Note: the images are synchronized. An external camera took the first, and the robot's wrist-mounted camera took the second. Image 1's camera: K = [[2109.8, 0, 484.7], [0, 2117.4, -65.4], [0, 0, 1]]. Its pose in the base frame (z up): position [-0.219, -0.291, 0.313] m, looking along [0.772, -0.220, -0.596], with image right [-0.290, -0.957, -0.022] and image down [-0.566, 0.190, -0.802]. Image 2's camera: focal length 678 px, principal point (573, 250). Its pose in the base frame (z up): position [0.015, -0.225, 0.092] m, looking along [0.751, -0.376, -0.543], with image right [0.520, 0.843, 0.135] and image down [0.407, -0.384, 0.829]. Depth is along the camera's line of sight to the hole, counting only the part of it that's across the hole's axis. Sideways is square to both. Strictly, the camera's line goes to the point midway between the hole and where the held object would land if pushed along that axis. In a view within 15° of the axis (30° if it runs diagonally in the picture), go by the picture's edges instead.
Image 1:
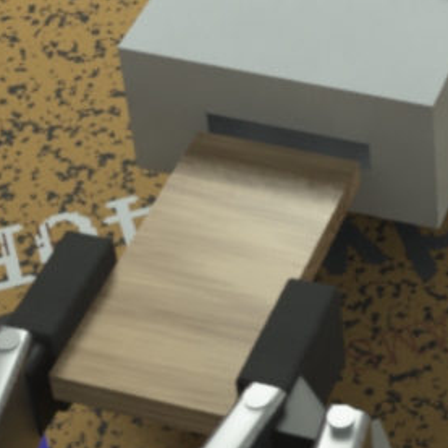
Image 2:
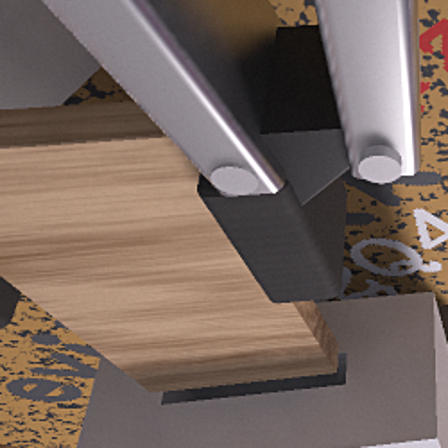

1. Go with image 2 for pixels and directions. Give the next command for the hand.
It's lined up and straight, so slide it straight in.
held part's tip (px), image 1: (279, 157)
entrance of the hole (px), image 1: (288, 141)
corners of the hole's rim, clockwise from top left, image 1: (206, 112), (369, 144), (371, 170), (209, 138)
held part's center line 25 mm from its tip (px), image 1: (230, 244)
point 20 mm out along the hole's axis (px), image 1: (250, 209)
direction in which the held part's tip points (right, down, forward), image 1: [0.29, -0.57, 0.77]
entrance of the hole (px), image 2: (256, 378)
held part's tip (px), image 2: (247, 368)
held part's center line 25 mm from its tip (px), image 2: (191, 305)
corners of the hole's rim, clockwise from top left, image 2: (167, 371), (347, 352), (345, 384), (160, 404)
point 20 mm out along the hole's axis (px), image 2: (216, 332)
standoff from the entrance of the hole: 0.005 m
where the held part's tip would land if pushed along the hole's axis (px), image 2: (256, 378)
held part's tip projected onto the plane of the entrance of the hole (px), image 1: (288, 141)
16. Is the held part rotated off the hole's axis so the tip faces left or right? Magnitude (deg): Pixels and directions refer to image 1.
0 degrees
